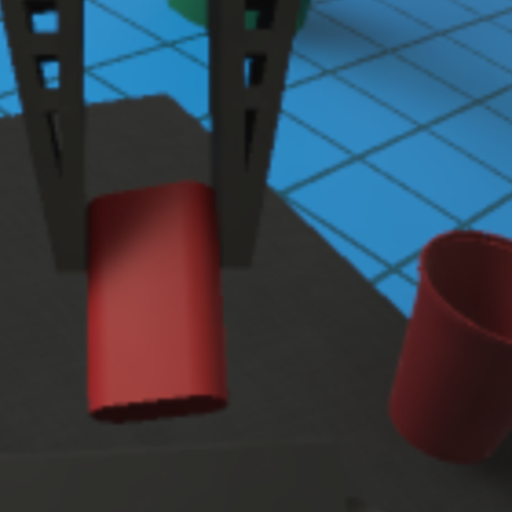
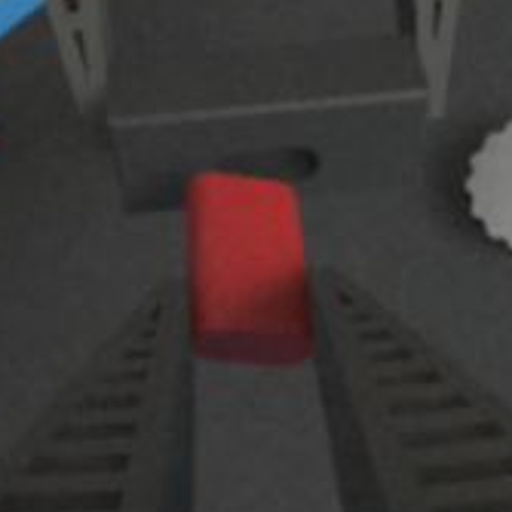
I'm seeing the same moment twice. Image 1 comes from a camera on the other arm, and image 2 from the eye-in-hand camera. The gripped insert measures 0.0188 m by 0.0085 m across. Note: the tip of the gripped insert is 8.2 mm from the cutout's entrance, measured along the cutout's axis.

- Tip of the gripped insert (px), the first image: [158, 409]
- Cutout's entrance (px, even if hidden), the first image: [123, 477]
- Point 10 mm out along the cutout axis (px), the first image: [119, 405]
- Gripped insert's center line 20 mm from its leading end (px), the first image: [153, 271]
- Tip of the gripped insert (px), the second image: [240, 194]
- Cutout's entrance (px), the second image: [265, 167]
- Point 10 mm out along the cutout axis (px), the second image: [272, 211]
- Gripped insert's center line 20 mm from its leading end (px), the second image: [248, 289]
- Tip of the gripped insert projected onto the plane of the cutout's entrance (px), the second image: [236, 159]
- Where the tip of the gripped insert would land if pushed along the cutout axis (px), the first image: [162, 469]
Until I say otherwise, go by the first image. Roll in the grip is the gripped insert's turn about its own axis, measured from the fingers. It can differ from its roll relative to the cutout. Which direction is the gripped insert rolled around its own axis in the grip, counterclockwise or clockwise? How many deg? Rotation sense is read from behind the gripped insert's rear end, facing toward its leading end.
17.7 degrees clockwise
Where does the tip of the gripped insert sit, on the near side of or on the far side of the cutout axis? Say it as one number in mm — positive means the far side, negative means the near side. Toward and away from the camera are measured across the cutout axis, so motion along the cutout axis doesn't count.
-3
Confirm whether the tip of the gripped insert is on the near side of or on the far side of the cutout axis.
Near side
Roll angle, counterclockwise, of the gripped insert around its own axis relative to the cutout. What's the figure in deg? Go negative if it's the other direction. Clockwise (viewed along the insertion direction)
-17.7
